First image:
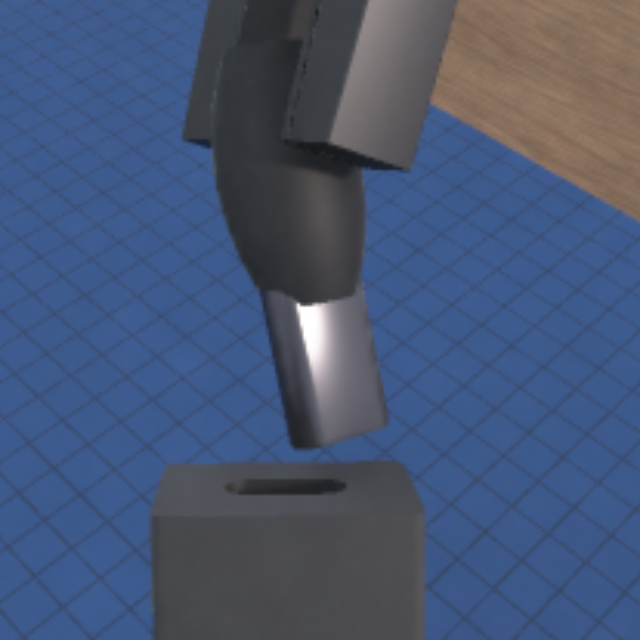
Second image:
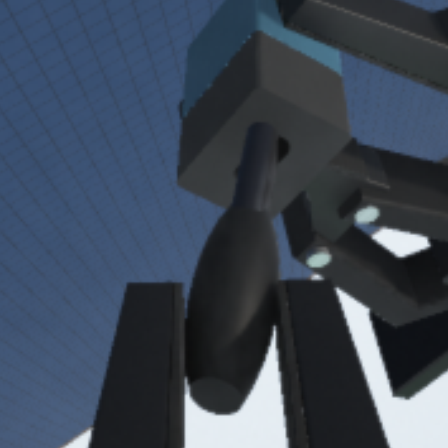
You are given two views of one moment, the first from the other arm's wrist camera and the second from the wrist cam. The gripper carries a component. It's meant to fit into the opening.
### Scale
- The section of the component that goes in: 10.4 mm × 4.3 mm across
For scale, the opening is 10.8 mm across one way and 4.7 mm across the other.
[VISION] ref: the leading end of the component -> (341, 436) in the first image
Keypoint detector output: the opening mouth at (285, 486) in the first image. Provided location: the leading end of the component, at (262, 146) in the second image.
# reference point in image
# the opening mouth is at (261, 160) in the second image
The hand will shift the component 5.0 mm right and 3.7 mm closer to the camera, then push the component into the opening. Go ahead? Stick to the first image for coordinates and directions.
No. That move goes the wrong way. Swing the component's back end 11° right and 4° closer to the camera, pivoting on its tip. Turn it 33° clockwise, as seen from its back end. Shift the component 5.0 mm left and 3.7 mm closer to the camera. Then push it straight in.
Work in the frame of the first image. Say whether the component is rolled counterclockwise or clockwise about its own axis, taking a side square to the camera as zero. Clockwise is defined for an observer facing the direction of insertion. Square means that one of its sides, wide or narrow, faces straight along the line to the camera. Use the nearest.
Counterclockwise
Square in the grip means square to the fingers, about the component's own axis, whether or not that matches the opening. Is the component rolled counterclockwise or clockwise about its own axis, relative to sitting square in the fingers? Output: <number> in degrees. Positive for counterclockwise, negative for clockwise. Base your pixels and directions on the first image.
0
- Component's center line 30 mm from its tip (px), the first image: (277, 111)
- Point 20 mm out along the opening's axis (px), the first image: (283, 260)
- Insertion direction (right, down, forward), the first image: [0.02, 0.99, 0.10]
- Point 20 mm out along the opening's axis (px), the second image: (264, 271)
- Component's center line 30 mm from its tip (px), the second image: (225, 347)
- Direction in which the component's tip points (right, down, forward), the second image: [0.20, -0.64, 0.74]
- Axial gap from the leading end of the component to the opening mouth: 3.6 mm
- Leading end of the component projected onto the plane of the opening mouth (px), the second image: (262, 128)
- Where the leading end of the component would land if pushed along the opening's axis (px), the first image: (341, 475)
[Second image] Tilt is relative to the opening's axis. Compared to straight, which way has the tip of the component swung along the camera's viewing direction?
Toward the camera
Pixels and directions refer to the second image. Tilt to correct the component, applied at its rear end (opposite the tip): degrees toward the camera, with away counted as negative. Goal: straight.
6°
